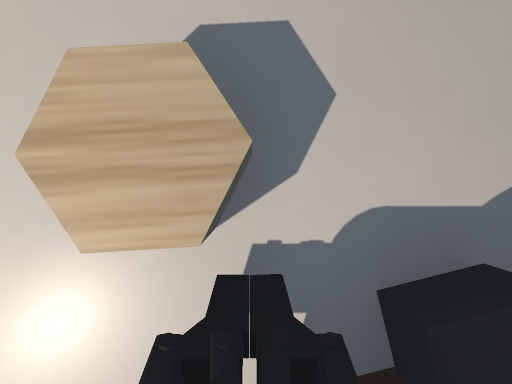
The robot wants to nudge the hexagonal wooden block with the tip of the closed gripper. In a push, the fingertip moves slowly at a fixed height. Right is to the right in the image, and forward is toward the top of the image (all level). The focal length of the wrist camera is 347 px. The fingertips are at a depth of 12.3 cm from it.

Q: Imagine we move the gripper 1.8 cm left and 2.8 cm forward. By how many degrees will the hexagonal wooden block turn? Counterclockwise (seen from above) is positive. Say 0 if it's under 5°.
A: 0

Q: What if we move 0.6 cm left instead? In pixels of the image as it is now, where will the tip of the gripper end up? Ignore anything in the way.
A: (232, 287)

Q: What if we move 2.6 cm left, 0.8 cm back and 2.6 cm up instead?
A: (156, 344)
